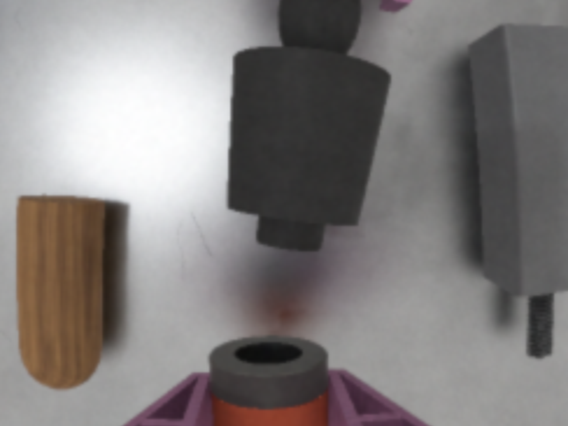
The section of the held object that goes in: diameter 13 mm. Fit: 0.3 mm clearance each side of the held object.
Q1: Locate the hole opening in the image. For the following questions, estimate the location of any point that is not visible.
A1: [268, 352]

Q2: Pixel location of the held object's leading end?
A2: [288, 245]

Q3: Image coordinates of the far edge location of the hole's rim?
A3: [268, 342]

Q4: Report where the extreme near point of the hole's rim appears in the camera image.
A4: [267, 364]

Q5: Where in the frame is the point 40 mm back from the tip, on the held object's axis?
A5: [315, 42]

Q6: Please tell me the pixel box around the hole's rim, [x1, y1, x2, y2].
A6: [233, 342, 302, 364]

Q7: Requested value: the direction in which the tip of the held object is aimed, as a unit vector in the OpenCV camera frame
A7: [-0.13, 0.99, 0.09]

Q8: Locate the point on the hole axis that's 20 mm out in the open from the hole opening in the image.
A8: [265, 251]

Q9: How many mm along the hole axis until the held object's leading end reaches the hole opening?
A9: 21 mm

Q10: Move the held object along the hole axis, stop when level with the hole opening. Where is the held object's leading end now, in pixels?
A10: [290, 348]

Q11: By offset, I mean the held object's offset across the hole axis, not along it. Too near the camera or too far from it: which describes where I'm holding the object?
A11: Too far from it.

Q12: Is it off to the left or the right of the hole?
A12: right

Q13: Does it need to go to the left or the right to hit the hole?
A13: left

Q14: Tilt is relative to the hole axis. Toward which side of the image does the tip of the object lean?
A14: Left

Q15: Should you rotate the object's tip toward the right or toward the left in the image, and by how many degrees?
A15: Toward the right, 8°
